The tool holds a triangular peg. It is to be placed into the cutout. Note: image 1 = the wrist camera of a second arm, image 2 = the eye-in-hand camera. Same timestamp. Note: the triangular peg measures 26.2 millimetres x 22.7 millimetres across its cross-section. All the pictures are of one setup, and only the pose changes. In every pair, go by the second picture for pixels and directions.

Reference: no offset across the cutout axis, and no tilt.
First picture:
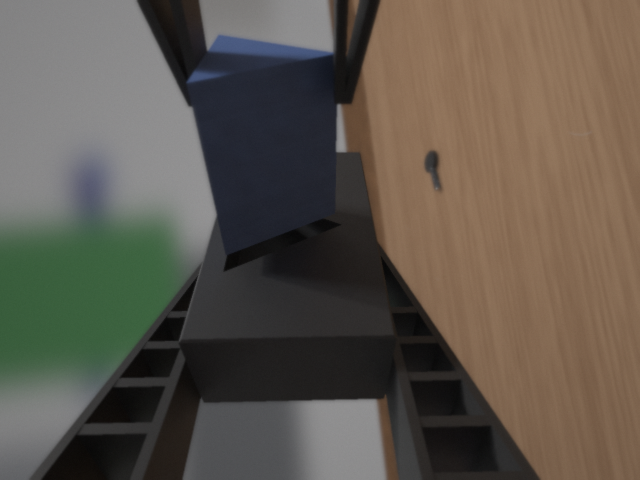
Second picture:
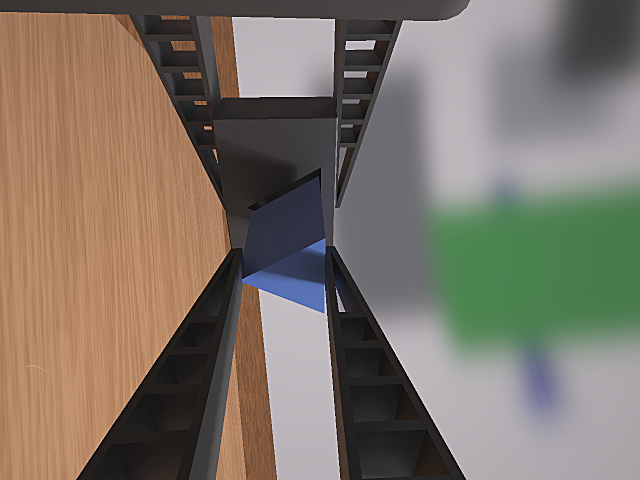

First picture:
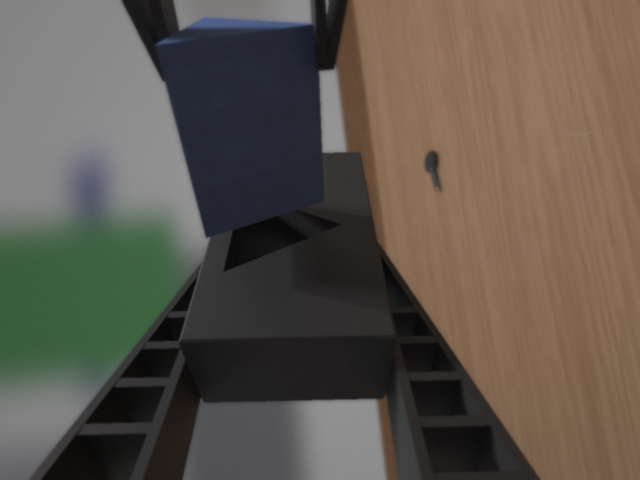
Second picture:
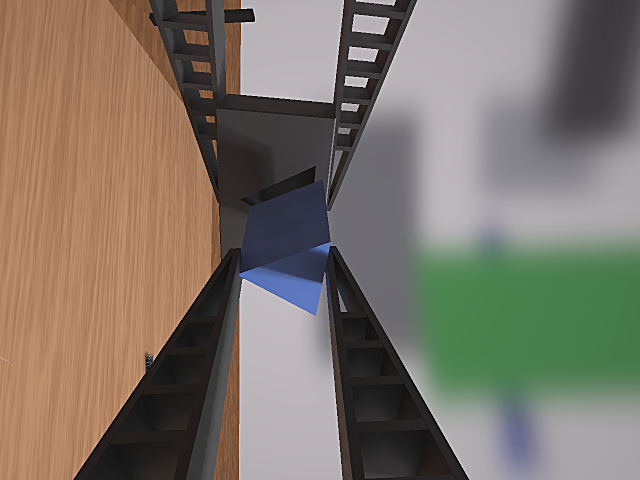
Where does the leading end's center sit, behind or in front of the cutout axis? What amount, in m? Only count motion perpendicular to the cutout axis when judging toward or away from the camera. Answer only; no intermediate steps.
in front, 0.0004 m

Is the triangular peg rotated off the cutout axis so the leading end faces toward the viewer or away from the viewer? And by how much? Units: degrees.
toward, 4.3°

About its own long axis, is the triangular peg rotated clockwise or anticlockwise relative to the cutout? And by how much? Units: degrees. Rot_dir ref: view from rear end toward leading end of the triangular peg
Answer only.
clockwise, 2.9°

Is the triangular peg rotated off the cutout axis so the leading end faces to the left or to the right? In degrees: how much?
left, 1.7°

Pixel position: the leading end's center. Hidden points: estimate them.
(294,211)

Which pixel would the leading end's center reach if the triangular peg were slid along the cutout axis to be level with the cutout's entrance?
(295,202)

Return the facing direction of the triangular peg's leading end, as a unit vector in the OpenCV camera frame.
[-0.05, -0.56, 0.83]

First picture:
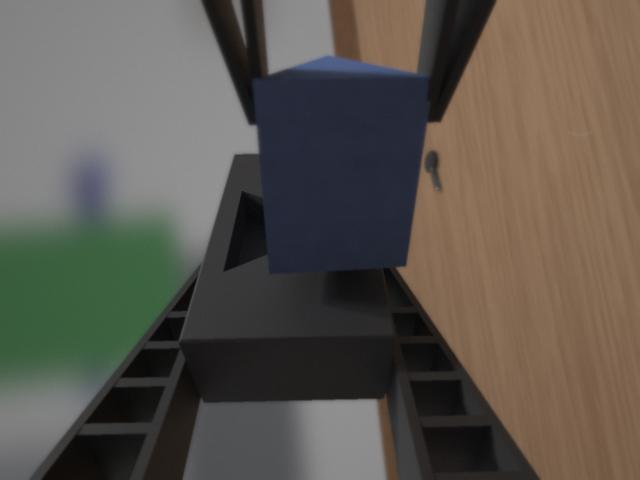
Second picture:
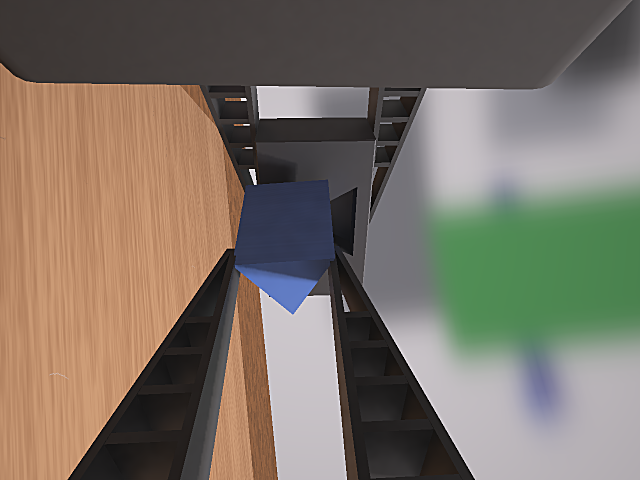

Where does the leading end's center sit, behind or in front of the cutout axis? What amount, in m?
in front, 0.0119 m

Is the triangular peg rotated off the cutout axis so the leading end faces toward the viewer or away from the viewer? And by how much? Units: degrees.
toward, 8.6°

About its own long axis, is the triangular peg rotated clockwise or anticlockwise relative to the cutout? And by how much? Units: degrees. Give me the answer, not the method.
clockwise, 25.9°

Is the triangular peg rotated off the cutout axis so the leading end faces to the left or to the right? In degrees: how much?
right, 1.0°

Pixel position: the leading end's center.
(289,201)

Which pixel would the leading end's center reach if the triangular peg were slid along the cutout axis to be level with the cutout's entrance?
(289,196)

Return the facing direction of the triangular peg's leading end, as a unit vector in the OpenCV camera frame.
[-0.04, -0.68, 0.74]

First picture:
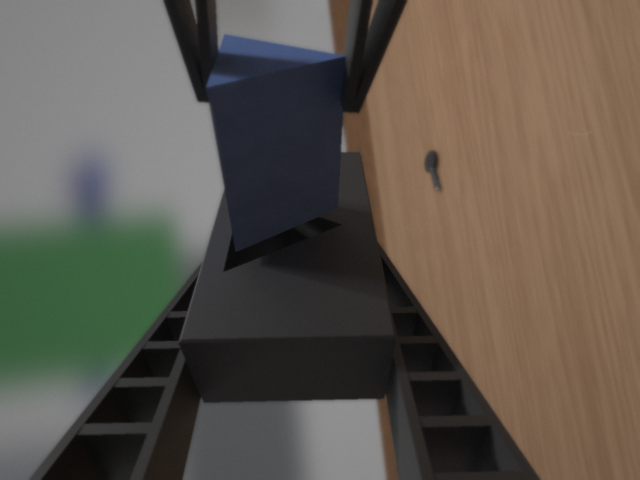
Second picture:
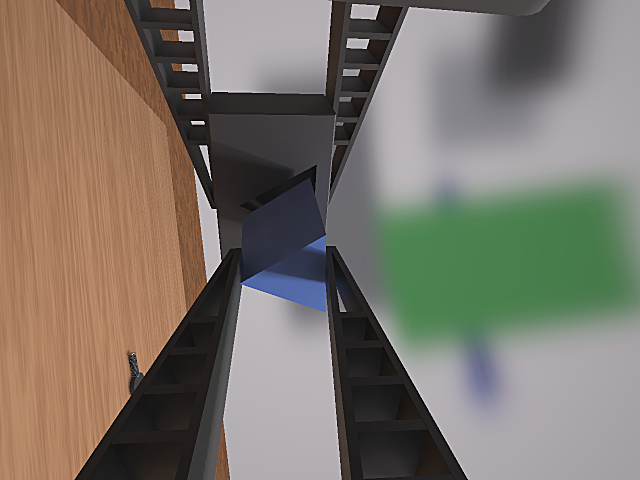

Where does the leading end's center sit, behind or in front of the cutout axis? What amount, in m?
behind, 0.0022 m

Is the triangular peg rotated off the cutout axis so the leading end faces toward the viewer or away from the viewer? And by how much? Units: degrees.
away, 2.1°

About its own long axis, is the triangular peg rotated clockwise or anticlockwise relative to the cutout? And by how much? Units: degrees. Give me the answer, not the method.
anticlockwise, 3.3°

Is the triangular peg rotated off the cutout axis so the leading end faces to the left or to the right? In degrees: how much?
right, 1.1°

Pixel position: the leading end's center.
(288,214)

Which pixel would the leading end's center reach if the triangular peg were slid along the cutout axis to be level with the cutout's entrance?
(287,210)

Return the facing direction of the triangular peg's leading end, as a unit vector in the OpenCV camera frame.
[-0.14, -0.53, 0.84]

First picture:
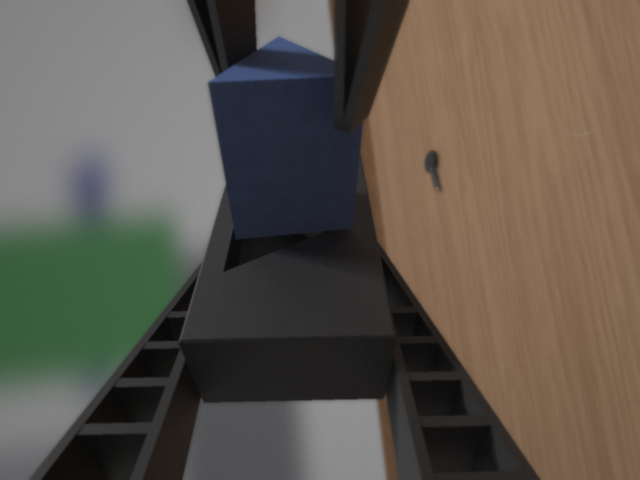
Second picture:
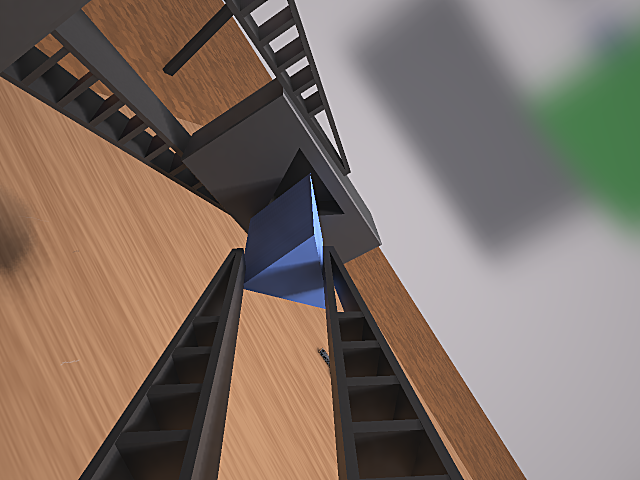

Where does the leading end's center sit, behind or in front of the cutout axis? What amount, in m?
behind, 0.0053 m

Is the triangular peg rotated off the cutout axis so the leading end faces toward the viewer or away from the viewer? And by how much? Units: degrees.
away, 1.1°

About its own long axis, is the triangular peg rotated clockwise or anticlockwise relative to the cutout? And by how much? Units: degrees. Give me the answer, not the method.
clockwise, 22.2°

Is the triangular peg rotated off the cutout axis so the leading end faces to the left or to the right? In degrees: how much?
right, 2.1°

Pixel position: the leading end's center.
(294,211)

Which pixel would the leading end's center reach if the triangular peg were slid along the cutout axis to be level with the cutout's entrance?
(294,209)

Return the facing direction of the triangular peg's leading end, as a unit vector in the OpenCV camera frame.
[-0.05, -0.56, 0.83]
